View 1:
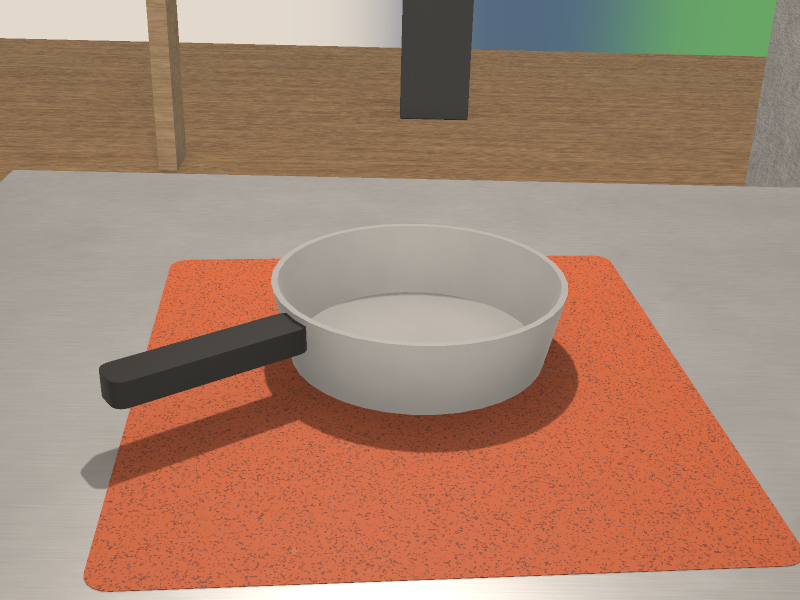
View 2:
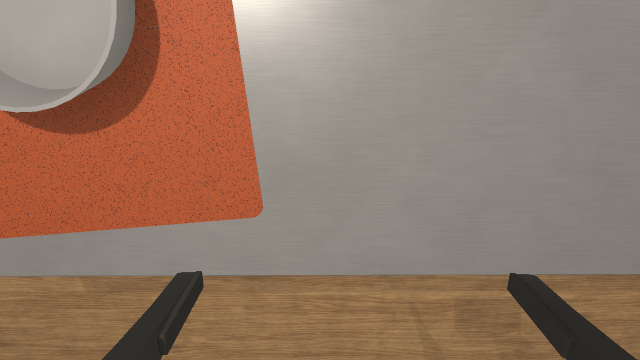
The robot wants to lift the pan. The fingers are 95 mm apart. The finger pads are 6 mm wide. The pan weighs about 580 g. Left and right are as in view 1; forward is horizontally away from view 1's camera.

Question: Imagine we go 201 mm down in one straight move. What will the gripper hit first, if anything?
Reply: Nothing
